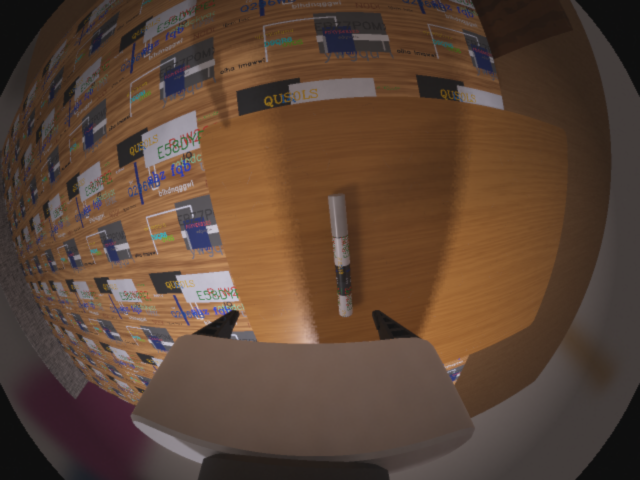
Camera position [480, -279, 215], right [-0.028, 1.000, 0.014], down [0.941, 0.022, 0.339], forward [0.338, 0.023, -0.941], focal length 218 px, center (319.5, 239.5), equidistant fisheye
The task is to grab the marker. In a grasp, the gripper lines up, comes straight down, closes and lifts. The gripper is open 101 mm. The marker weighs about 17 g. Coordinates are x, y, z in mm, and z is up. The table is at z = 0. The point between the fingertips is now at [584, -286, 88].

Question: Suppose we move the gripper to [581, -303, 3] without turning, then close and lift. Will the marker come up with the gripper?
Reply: No
